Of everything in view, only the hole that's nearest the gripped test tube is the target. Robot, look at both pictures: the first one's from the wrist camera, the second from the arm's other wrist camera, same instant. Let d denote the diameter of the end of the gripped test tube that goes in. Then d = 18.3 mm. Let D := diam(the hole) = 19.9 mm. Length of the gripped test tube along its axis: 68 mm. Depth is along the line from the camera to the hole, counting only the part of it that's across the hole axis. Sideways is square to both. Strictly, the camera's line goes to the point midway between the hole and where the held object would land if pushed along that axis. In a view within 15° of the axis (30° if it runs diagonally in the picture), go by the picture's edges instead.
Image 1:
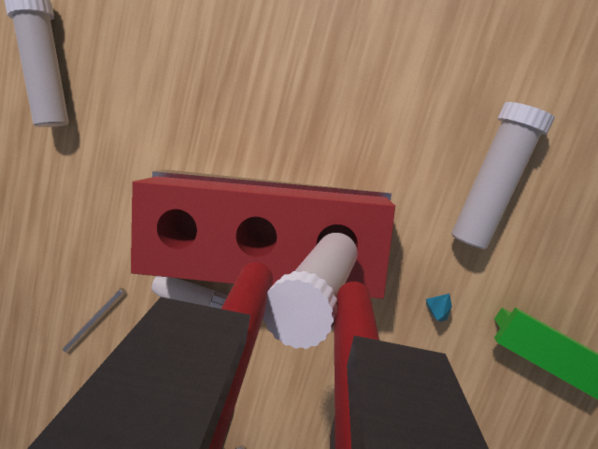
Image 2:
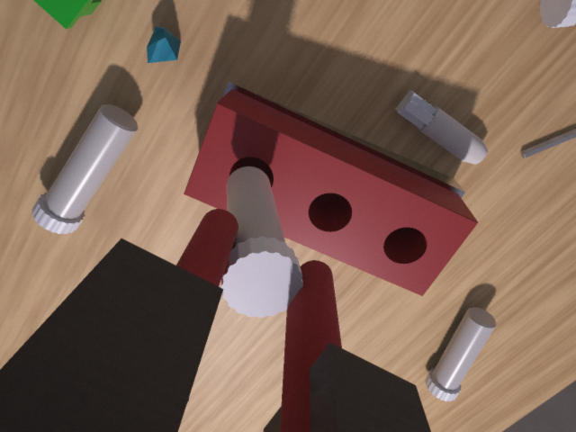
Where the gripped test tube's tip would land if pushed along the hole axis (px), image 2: (252, 176)

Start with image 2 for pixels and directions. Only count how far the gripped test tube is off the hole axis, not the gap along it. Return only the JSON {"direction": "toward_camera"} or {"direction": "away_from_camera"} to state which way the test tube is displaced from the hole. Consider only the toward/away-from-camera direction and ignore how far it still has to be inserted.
{"direction": "toward_camera"}

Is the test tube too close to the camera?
Yes.
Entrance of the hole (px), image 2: (251, 178)
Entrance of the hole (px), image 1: (337, 244)
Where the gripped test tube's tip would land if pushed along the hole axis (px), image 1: (336, 246)
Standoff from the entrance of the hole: 10.8 mm

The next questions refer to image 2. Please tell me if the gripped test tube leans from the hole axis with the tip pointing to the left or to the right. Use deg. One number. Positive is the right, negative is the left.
-12

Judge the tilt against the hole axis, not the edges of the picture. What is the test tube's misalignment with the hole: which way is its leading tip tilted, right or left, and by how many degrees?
Left, 12 degrees
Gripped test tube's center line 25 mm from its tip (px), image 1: (326, 269)
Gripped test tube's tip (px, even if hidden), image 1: (337, 251)
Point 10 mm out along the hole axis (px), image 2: (247, 186)
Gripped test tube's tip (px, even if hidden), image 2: (248, 186)
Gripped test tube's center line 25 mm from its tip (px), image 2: (252, 213)
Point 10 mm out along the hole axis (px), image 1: (337, 249)

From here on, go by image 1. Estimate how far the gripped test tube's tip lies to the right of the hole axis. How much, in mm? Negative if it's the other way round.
-0.1
